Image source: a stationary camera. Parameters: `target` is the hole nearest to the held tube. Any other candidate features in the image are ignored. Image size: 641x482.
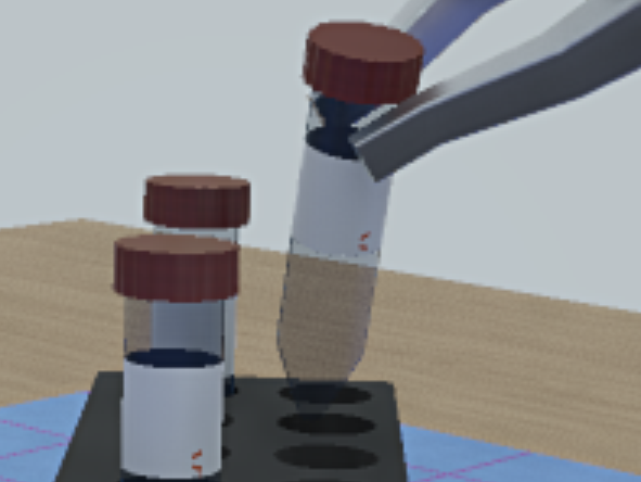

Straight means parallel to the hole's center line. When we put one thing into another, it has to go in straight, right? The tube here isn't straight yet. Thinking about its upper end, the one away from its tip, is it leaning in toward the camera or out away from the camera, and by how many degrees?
In toward the camera, 15 degrees.

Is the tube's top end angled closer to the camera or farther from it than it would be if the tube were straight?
It's angled closer to the camera.

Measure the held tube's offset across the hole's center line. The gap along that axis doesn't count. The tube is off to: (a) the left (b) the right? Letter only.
a

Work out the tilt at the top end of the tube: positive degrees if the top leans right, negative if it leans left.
+6°
